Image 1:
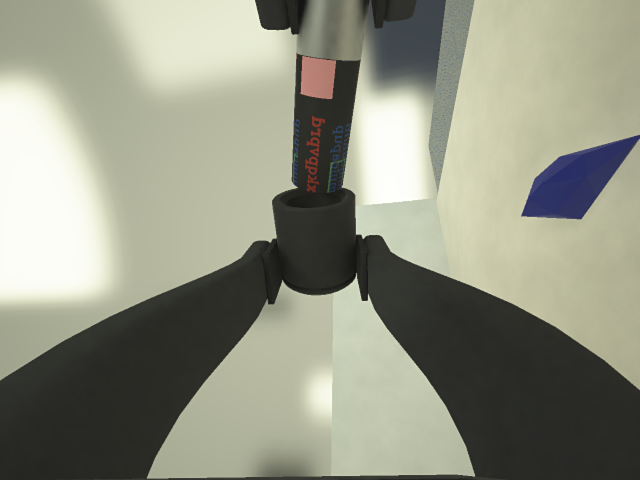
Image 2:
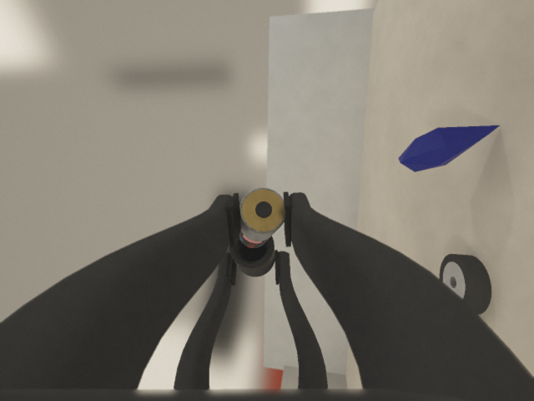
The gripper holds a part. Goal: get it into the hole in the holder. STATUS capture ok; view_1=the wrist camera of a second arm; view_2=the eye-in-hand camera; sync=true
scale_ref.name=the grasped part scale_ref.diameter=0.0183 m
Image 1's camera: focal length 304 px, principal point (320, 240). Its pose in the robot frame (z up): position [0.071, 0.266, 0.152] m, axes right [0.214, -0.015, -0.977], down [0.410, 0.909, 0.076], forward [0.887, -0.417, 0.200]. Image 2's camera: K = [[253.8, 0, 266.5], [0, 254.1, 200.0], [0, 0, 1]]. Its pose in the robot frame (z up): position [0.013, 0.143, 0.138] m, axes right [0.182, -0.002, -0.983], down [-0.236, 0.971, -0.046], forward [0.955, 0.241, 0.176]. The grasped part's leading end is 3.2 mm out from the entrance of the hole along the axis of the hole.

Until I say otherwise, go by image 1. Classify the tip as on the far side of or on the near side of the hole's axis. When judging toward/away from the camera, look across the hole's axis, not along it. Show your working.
Image 1: tip at (317, 182), hole at (313, 196)
Image 2: tip at (253, 233), hole at (251, 245)
Let g be the gap along the axis, d the offset away from image 1's camera, and s the offset to the right in image 1
s ≈ 1.7 mm
In image 1 it looks 5.0 mm out along the axis: 0.96 g + 0.29 d = 5.0
In image 2 it looks 6.5 mm out along the axis: 0.3 g + 0.91 d - 0.28 s = 6.5
Solving: g = 3.2 mm, d = 6.6 mm
=> Far side

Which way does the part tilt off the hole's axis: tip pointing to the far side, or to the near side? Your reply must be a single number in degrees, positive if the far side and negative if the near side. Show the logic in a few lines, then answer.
If it were straight, the part would be seen about 76° from end-on
It's seen about 65° from end-on
Its rear end leans 76 - 65 = 11° to the near side, so its tip points to the far side
=> +11
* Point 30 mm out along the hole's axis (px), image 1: (306, 99)
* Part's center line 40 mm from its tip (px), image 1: (329, 50)
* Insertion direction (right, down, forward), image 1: [0.06, 0.90, 0.42]
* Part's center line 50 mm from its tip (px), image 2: (260, 217)
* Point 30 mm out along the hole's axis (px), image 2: (245, 229)
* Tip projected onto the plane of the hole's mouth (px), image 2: (254, 235)
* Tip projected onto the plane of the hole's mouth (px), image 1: (317, 190)
